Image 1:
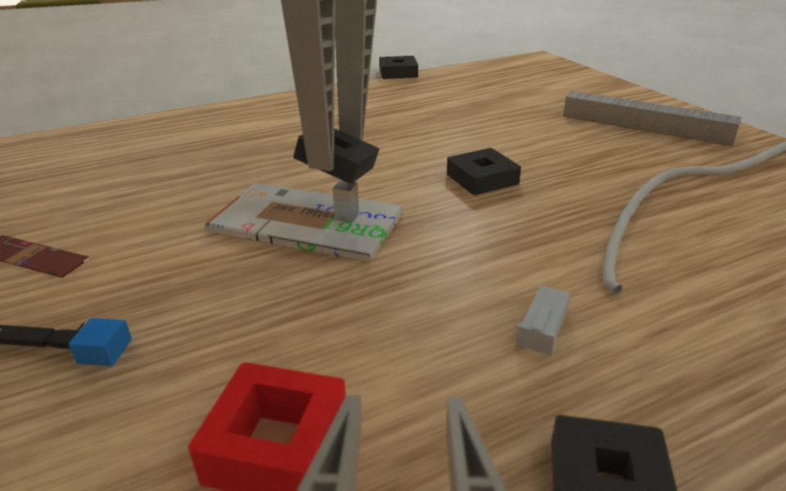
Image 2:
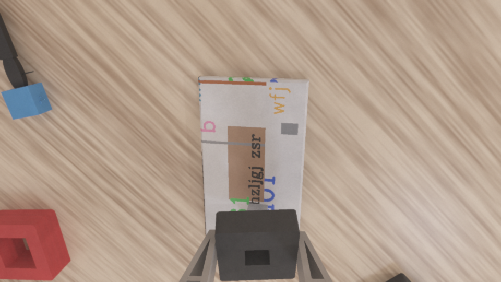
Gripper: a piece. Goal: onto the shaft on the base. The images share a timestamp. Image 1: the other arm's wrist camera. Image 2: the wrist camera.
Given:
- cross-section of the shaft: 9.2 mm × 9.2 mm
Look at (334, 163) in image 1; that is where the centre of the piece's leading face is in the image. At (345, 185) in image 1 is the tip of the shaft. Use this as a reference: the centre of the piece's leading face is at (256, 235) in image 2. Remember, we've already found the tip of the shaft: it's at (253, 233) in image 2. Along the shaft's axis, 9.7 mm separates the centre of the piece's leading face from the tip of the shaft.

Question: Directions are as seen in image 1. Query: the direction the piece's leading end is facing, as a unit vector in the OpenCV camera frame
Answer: [-0.32, 0.83, 0.45]
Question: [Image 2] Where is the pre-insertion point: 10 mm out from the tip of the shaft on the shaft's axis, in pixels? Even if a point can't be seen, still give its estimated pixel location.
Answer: (249, 247)
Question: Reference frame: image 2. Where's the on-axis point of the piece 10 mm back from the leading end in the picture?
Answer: (257, 256)
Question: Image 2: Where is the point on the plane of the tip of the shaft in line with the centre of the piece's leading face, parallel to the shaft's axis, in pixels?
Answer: (259, 222)
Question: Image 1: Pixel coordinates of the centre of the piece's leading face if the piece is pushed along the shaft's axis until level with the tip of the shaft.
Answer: (335, 181)
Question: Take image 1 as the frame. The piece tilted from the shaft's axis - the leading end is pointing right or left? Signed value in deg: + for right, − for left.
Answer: -20
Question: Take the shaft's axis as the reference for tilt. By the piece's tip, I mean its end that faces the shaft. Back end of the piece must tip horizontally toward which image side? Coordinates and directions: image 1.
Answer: Left
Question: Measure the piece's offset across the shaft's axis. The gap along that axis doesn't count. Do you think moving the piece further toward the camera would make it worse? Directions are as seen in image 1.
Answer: No
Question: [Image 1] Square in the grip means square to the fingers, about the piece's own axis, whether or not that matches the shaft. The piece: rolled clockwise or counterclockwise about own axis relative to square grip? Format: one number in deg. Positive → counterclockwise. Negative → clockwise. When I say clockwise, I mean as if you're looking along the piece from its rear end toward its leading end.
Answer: 1
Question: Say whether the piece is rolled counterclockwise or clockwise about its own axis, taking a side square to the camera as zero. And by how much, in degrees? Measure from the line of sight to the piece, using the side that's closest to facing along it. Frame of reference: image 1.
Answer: Clockwise, 18 deg
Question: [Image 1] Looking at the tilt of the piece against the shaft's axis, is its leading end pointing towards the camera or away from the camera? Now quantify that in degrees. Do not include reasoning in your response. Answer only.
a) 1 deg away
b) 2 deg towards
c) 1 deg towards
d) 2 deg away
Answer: b
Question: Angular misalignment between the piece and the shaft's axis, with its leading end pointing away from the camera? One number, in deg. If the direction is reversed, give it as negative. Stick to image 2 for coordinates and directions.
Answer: -15
